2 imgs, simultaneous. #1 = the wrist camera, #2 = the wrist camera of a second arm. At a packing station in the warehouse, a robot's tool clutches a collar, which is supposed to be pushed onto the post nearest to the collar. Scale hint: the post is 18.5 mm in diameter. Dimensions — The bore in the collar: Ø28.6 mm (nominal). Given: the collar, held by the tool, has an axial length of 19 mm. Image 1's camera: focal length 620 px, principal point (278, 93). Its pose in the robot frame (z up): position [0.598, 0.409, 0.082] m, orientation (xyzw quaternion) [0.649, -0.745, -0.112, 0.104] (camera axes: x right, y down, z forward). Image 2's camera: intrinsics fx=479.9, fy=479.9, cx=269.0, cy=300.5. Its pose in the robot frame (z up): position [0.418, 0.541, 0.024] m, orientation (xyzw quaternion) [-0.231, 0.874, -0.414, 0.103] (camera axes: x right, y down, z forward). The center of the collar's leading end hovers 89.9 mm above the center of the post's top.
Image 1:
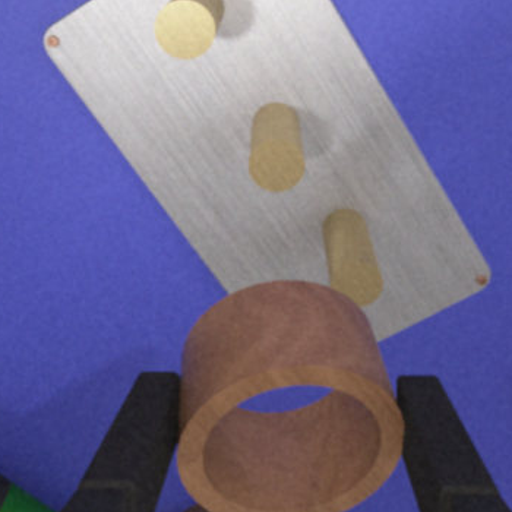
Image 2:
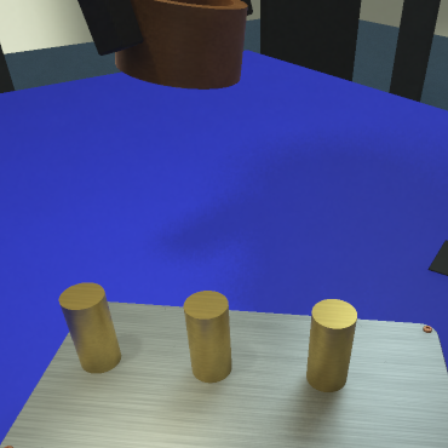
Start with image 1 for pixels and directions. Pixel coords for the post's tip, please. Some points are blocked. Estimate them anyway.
(276, 166)
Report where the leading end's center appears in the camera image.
(279, 357)
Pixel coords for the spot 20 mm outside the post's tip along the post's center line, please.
(277, 194)
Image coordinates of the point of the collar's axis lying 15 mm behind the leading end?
(289, 427)
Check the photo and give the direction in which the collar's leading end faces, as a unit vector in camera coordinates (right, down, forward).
[-0.11, -0.39, 0.92]
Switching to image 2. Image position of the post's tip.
(206, 304)
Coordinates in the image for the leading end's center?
(179, 70)
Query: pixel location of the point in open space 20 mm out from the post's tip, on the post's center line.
(202, 264)
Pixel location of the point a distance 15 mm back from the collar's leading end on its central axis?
(181, 13)
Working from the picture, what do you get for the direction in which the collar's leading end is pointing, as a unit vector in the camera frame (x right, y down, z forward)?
[-0.14, 0.78, 0.61]
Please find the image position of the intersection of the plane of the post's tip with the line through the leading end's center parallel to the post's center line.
(202, 302)
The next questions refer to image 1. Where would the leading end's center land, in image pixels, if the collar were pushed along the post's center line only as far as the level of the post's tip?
(276, 161)
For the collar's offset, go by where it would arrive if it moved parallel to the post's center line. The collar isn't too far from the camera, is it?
No, it isn't.
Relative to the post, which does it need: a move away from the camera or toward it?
away
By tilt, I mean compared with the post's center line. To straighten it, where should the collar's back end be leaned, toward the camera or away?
It should be leaned toward the camera.
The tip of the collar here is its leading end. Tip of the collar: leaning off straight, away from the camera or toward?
Toward
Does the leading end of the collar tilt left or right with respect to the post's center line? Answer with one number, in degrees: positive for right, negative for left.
-5.7
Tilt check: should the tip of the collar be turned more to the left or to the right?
right
